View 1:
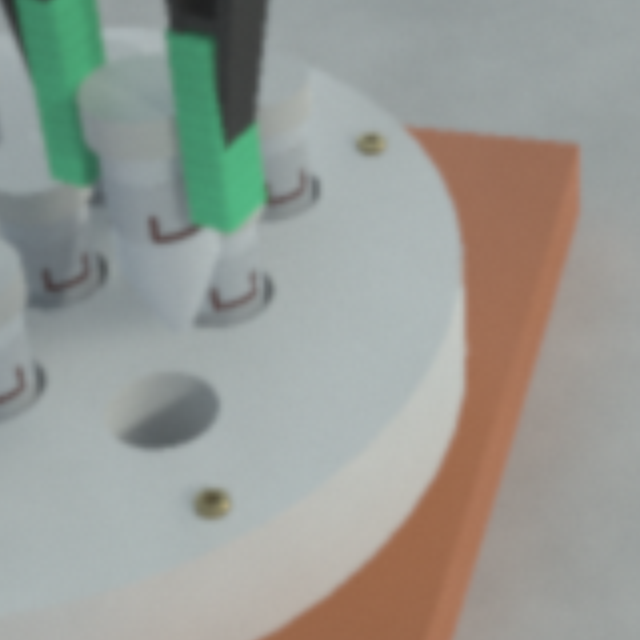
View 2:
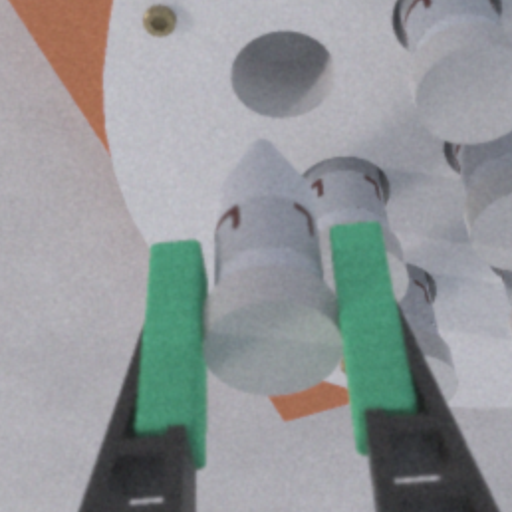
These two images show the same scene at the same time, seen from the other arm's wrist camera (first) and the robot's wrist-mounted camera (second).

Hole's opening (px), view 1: [162, 409]
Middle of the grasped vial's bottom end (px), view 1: [179, 325]
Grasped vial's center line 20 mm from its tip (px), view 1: [162, 214]
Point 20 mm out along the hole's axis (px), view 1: [144, 307]
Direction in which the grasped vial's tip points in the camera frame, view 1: [0.11, 0.72, 0.68]
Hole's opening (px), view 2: [283, 75]
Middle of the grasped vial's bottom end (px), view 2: [261, 148]
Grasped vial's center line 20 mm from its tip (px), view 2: [266, 234]
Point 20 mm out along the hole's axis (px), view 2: [289, 148]
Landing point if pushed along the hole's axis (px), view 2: [258, 87]
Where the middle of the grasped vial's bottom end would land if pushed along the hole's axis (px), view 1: [192, 411]
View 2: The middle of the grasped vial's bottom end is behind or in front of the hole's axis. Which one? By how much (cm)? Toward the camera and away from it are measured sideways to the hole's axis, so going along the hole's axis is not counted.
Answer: 0.20 cm behind
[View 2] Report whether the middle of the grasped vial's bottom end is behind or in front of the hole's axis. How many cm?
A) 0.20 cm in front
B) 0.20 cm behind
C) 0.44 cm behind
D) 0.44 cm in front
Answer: B
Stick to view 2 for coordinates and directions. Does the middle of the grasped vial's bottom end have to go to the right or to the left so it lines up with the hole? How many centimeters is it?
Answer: 0.43 cm right
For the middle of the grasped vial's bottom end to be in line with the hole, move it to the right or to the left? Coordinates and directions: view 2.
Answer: Right
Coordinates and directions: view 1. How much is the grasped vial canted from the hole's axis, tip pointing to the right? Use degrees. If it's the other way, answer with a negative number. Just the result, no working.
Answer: 0
